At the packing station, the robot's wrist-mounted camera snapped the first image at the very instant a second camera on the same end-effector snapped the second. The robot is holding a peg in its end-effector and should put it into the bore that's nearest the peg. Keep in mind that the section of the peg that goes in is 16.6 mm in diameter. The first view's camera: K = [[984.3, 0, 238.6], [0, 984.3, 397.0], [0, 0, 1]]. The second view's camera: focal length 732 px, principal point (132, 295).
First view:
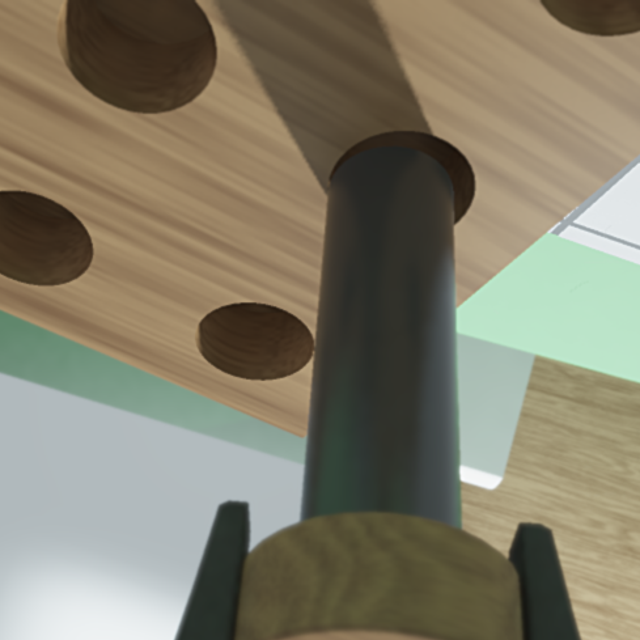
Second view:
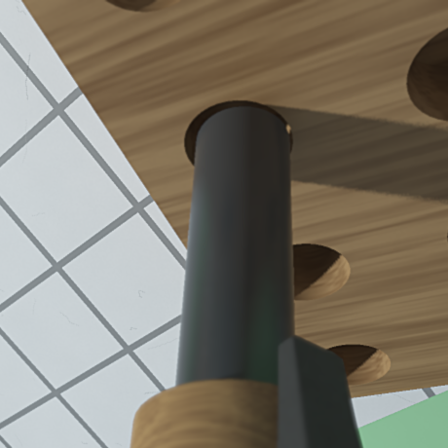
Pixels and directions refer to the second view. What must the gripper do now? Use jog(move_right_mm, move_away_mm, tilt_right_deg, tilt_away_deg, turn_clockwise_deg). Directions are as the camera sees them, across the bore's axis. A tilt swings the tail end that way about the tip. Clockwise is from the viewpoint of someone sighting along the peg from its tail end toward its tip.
jog(-0.9, 1.2, 0, 0, 0)
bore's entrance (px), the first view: (400, 190)
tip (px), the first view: (389, 196)
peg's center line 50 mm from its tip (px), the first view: (380, 519)
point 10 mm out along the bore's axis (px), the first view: (399, 242)
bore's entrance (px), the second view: (237, 144)
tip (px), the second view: (242, 144)
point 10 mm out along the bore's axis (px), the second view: (236, 182)
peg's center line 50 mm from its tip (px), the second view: (235, 384)
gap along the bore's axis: 1.3 mm
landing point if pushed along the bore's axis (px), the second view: (242, 139)
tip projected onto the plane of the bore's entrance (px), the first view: (390, 189)
